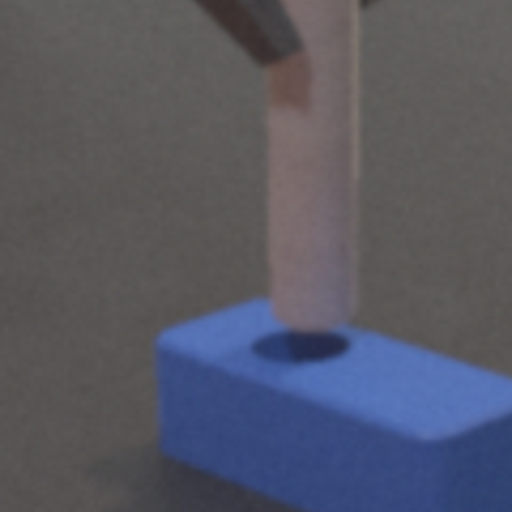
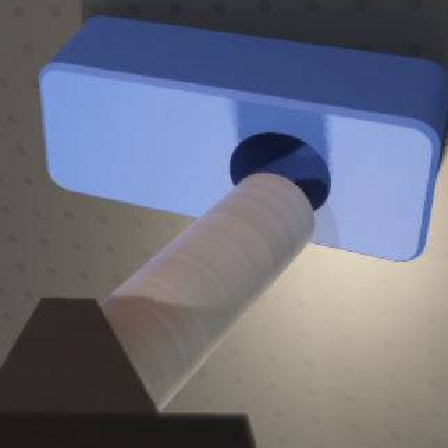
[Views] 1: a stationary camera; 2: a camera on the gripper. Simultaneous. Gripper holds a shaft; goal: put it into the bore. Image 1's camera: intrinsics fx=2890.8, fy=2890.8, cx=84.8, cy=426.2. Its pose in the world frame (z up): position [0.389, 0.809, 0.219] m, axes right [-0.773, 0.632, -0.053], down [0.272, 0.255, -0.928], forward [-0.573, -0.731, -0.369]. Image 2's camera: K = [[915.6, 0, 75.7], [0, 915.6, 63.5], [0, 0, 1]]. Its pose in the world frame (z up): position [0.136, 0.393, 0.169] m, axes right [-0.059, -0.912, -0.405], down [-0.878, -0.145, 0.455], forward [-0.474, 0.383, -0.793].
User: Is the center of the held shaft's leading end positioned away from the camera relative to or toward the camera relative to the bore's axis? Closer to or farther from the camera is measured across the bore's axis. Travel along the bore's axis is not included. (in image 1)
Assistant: away

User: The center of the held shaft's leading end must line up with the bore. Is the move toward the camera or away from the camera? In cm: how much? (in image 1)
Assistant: 0.31 cm toward

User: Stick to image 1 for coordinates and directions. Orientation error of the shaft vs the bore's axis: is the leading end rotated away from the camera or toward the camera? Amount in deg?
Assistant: 14 degrees away

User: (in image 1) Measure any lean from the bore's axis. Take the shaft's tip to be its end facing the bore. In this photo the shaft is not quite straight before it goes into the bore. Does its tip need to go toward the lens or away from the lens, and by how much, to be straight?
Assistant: Toward the lens, 14°

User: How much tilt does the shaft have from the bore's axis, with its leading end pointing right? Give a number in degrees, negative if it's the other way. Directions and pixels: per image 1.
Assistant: -1

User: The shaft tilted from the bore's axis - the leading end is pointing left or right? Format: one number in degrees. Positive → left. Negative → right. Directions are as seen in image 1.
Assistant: +1

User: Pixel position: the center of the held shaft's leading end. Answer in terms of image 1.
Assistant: (313, 307)

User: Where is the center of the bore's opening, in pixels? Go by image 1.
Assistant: (301, 346)

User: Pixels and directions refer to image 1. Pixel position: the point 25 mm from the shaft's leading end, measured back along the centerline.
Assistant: (313, 196)

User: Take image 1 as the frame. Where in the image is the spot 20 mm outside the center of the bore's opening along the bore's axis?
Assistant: (298, 248)

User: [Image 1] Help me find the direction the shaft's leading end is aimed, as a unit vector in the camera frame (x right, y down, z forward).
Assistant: [0.05, 0.81, 0.59]

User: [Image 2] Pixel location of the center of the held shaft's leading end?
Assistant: (272, 214)

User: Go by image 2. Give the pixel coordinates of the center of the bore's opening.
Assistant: (279, 176)

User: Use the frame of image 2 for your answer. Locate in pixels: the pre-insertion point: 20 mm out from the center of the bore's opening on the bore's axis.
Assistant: (252, 239)

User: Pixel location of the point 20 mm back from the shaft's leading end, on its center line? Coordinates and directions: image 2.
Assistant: (224, 261)

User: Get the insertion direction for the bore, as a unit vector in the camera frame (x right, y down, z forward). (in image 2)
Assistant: [0.40, -0.46, 0.79]

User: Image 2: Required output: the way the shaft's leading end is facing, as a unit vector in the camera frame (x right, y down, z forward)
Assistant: [0.58, -0.28, 0.77]

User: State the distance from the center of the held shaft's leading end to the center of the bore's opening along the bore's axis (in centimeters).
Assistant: 0.68

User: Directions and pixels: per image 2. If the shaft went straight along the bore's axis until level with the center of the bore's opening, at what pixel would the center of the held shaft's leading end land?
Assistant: (280, 193)

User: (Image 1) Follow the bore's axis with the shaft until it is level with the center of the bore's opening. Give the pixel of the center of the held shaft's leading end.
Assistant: (314, 340)

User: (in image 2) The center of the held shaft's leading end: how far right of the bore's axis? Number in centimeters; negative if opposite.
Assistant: +0.15

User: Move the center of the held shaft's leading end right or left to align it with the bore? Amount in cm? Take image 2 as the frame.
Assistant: 0.15 cm left

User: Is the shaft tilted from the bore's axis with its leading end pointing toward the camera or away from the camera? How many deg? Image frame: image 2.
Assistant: 6 degrees away

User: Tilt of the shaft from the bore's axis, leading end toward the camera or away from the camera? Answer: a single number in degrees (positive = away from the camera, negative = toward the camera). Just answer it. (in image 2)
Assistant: +6
